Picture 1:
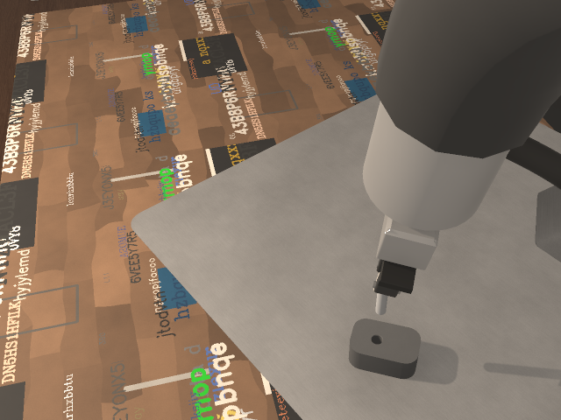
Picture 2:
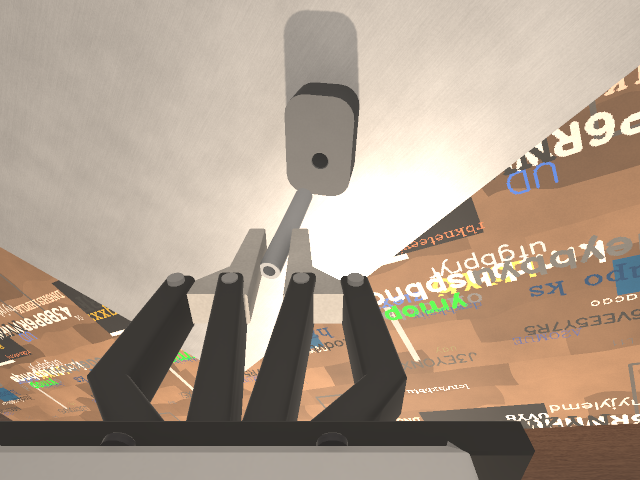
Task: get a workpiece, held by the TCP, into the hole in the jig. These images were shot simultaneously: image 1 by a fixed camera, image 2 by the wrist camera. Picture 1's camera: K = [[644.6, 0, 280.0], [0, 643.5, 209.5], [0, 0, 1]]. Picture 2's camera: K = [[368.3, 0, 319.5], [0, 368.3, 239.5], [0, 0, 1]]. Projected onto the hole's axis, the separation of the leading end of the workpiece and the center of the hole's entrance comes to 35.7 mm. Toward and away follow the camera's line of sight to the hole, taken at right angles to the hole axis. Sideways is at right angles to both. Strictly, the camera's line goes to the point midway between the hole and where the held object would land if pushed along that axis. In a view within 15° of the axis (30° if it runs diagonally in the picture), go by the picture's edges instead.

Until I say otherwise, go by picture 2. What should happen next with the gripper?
It's lined up and straight, so push it straight in.
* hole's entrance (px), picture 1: [377, 339]
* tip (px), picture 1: [380, 310]
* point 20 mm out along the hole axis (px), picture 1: [379, 323]
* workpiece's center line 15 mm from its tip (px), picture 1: [382, 297]
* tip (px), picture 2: [303, 195]
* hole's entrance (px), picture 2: [319, 160]
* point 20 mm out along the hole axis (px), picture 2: [311, 179]
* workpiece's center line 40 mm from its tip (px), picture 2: [277, 253]
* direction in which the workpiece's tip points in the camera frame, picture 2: [0.20, -0.60, 0.77]
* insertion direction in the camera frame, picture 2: [0.20, -0.60, 0.78]
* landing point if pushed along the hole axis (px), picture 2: [320, 160]
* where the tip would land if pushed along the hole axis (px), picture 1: [377, 339]
